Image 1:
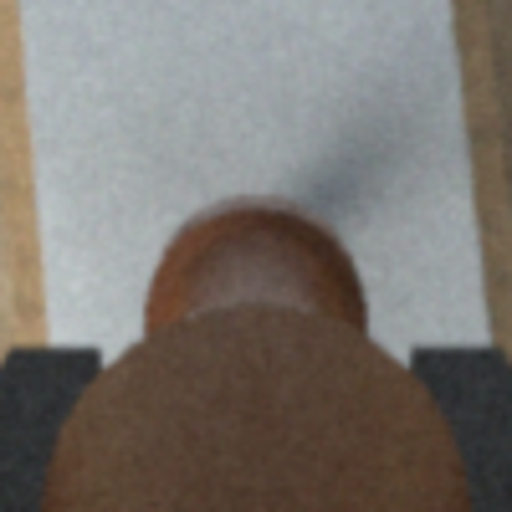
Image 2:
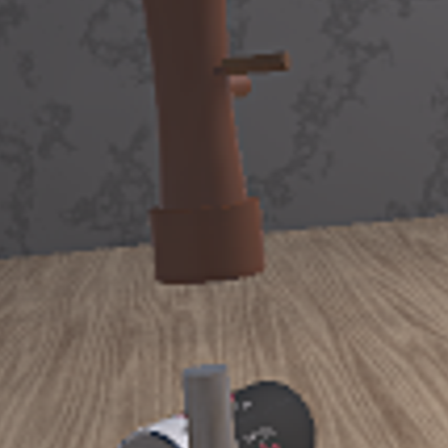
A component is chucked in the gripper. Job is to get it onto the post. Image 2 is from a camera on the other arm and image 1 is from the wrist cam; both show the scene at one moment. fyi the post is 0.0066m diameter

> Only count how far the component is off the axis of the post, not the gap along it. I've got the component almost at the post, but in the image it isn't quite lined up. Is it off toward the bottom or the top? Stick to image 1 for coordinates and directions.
top
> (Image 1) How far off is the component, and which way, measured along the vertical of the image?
1.0 mm toward the top
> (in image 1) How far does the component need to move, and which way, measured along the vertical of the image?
1.0 mm toward the bottom
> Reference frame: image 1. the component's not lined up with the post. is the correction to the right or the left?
to the right
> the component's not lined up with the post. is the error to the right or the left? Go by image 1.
to the left
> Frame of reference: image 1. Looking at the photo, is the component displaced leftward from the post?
Yes
